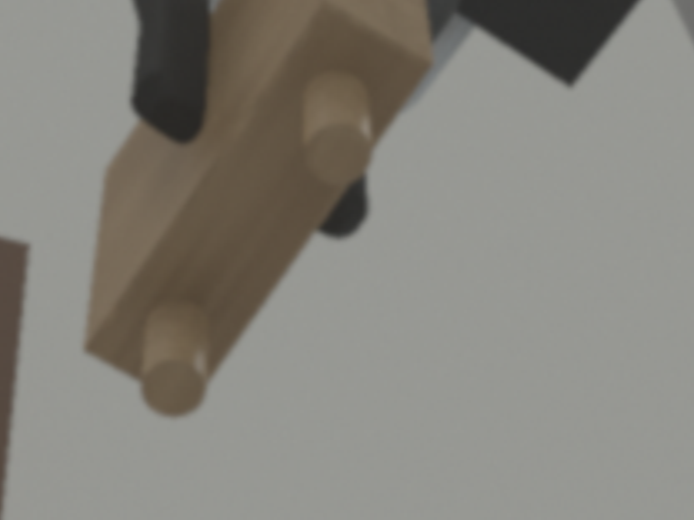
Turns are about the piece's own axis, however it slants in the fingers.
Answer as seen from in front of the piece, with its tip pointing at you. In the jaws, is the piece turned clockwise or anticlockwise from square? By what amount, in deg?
anticlockwise, 2.2°

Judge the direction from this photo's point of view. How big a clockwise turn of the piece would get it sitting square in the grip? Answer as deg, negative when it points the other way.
2.2

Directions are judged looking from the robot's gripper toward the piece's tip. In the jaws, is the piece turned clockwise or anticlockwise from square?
clockwise

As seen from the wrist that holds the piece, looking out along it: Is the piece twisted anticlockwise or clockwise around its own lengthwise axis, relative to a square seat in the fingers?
clockwise
